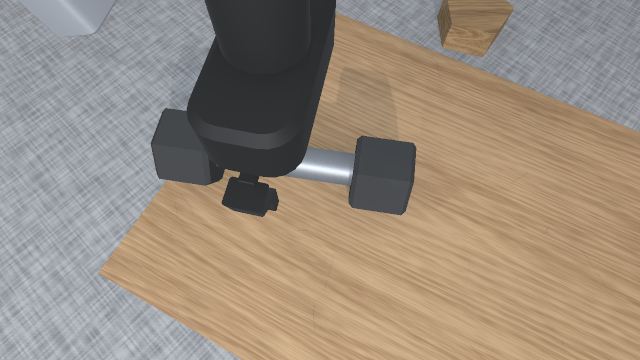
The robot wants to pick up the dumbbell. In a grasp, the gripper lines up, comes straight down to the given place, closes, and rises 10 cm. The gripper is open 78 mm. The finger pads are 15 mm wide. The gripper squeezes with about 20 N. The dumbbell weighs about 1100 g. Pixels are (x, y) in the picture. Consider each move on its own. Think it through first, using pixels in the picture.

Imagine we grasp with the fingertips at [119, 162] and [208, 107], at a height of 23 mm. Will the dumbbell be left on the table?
Way in: clear.
The fingers overlap it by 28 mm from their tips.
They meet a corner or a slope.
That's too steep for friction to hold.
Answer: Yes

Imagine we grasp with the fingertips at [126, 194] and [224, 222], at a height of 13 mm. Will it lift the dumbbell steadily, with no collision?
Way in: clear.
Between the pads: nothing. They close 8 mm to the side of it.
Answer: No.
